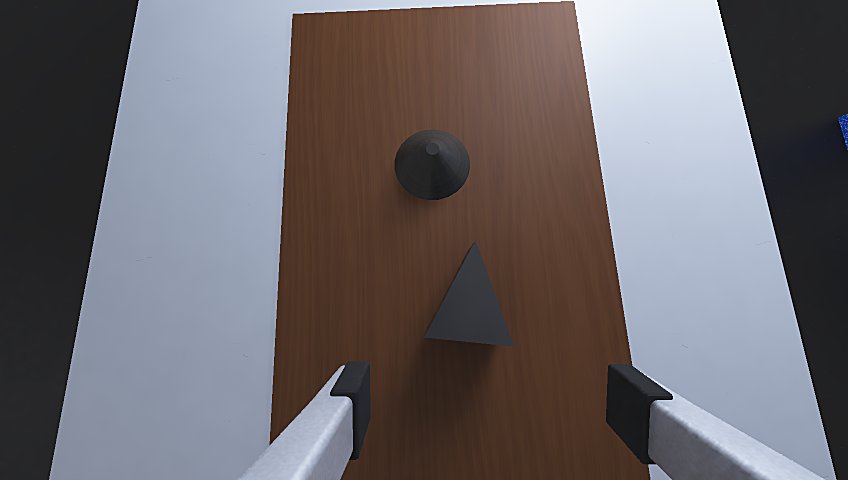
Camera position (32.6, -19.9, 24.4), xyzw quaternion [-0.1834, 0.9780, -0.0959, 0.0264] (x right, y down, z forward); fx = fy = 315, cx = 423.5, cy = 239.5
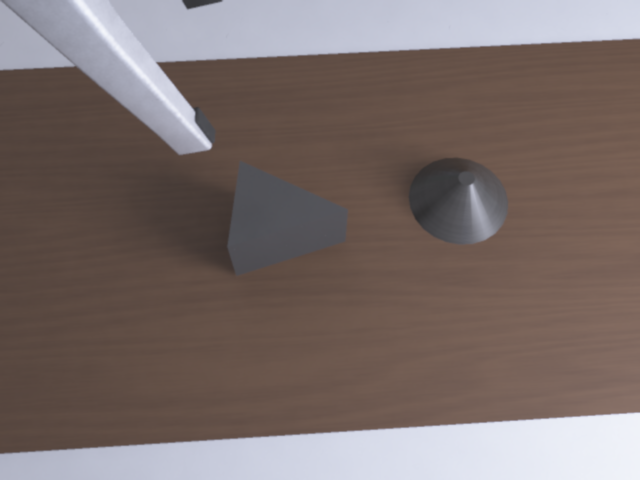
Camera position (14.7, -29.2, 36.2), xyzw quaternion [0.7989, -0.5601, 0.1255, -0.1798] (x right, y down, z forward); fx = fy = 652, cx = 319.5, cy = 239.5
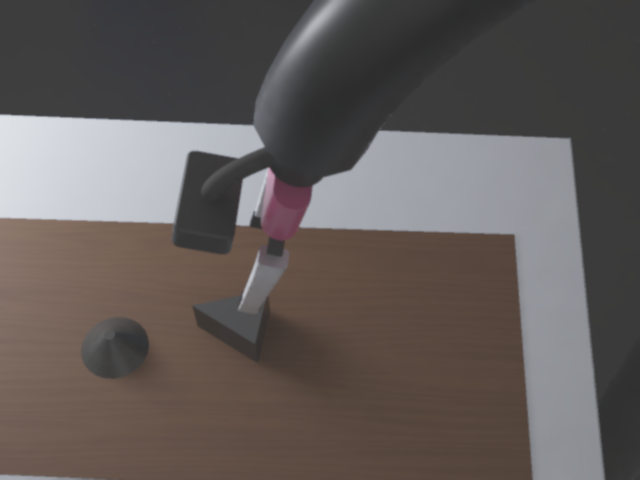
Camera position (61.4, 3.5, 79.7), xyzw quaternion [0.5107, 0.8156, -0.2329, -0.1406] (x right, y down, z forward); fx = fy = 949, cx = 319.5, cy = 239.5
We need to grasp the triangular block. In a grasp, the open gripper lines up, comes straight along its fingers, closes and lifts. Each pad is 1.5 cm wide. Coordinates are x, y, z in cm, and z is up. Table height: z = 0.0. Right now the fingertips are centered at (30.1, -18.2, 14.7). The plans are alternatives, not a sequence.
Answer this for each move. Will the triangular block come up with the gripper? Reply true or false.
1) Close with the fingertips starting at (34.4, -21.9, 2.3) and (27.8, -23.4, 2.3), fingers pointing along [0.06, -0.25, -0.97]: true
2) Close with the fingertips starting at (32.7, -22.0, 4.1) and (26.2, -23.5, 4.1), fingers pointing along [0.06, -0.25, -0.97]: true
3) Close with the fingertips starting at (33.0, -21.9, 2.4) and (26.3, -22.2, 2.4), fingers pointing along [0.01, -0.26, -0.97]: true
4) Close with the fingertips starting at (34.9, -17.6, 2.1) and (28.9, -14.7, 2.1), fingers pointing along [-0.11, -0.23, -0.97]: false
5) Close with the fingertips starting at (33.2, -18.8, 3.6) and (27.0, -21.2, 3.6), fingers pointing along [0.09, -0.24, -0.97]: true
